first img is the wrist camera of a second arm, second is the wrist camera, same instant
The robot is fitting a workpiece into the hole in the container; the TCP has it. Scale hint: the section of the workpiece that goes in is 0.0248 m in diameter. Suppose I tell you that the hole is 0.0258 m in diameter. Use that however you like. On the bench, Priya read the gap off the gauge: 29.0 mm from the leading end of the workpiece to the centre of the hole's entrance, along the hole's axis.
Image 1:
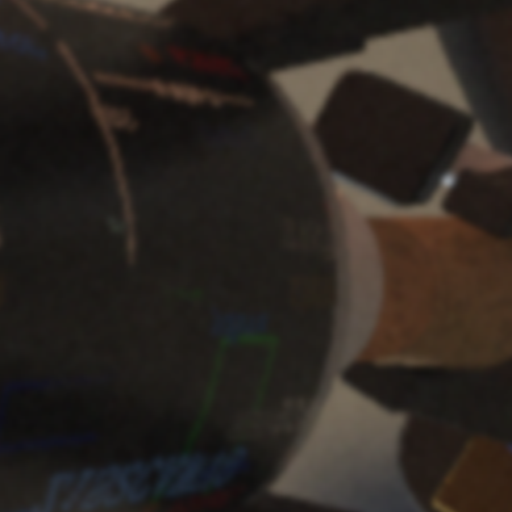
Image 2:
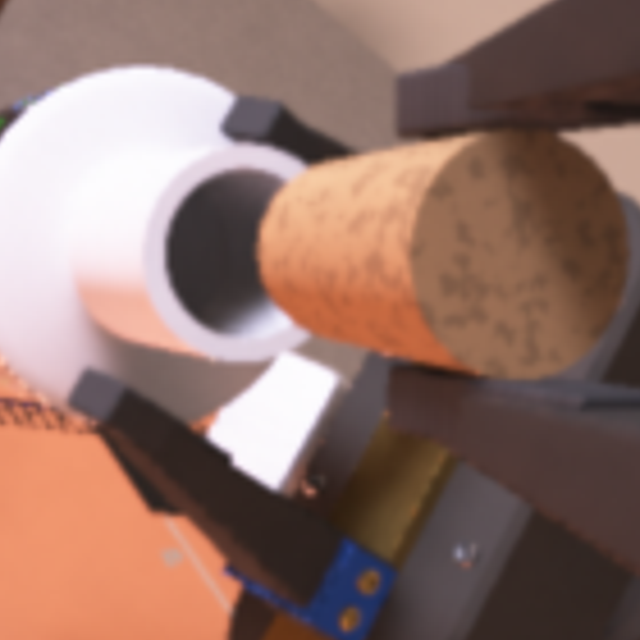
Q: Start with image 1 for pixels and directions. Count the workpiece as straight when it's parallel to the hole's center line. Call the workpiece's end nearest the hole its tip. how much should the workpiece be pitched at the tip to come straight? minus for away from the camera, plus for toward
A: +2.1°
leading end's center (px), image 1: [362, 288]
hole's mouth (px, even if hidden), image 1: [267, 282]
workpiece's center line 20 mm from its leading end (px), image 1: [422, 290]
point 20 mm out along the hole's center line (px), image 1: [334, 283]
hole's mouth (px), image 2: [245, 253]
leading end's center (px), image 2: [340, 250]
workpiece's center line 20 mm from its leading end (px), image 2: [428, 252]
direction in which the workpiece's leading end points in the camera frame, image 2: [-0.24, -0.03, 0.97]
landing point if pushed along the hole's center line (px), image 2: [248, 249]
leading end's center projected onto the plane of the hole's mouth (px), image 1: [267, 288]

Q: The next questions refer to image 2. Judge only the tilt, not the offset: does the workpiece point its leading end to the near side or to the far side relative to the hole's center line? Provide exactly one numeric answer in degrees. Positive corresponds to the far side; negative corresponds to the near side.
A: -2.3
